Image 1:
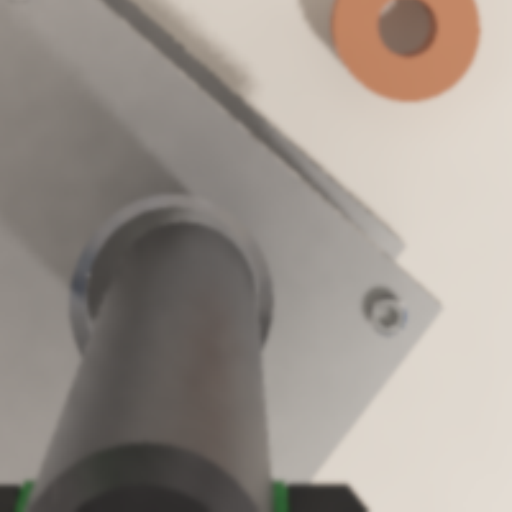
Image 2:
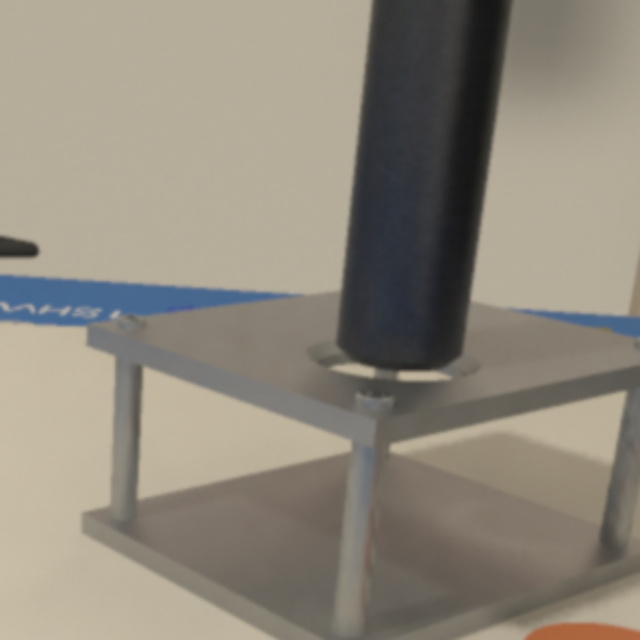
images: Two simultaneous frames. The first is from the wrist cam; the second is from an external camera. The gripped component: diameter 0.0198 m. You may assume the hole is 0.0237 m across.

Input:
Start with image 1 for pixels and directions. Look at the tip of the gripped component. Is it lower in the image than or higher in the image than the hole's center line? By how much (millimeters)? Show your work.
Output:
Leading end at (183, 295), hole at (171, 301)
Gap along the axis ≈ 0.2 mm
Pushed straight in, it lands at (183, 295)
Its miss has a component of 6.1 px up in the image
Scale that way ≈ 7.91 px/mm
Offset = 6.1 / 7.91 = 0.8 mm
Answer: 0.8 mm higher
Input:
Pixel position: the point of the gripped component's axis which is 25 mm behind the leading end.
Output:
(175, 355)
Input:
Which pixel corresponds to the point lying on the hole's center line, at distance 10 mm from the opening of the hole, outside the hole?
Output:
(167, 323)
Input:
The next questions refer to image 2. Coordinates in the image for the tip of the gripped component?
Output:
(396, 359)
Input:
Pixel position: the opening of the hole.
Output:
(392, 358)
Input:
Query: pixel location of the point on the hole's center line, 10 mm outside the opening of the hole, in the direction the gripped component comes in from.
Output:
(399, 296)
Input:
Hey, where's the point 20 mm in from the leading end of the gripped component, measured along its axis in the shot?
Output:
(412, 232)
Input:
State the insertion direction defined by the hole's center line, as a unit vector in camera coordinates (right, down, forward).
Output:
[-0.02, 0.93, 0.37]
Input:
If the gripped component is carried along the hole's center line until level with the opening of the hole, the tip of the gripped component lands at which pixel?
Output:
(396, 360)
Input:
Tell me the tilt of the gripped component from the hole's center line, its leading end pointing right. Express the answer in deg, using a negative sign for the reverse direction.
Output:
0
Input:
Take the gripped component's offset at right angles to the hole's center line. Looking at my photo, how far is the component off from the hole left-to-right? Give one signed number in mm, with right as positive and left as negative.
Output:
+0.8 mm
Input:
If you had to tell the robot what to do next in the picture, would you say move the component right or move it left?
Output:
I'd say move it left.
